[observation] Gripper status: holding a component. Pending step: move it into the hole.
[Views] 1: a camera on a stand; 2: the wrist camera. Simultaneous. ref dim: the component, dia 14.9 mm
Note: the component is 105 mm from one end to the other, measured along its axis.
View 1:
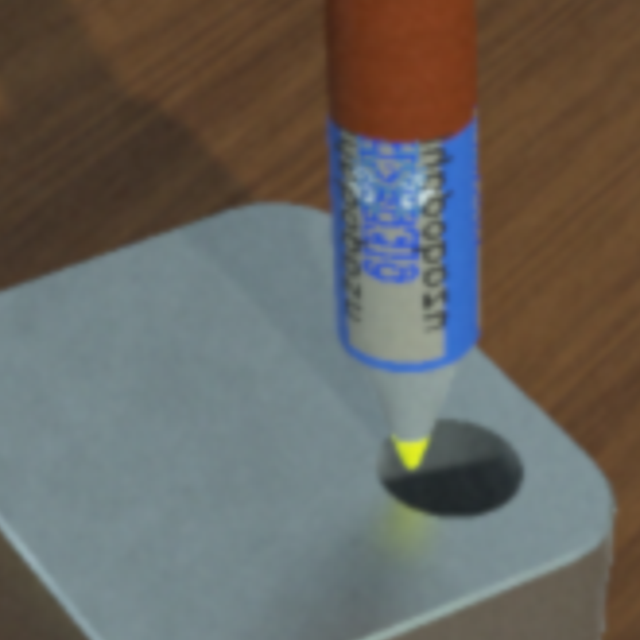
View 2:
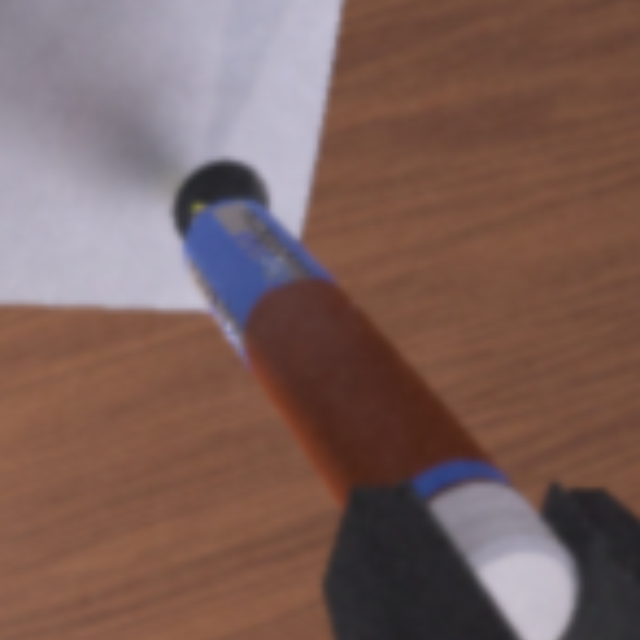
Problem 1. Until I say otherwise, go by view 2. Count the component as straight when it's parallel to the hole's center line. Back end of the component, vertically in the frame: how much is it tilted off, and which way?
2.7°, up
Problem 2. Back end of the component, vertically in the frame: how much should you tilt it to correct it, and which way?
2.7°, down
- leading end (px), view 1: (411, 462)
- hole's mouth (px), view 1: (449, 467)
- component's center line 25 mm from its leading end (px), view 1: (406, 277)
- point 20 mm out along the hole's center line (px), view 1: (460, 323)
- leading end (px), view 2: (198, 208)
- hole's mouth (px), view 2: (221, 208)
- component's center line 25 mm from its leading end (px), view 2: (247, 268)
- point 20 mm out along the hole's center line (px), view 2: (267, 261)
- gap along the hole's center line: 2.3 mm
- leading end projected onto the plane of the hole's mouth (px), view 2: (194, 203)
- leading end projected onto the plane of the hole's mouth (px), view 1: (410, 478)
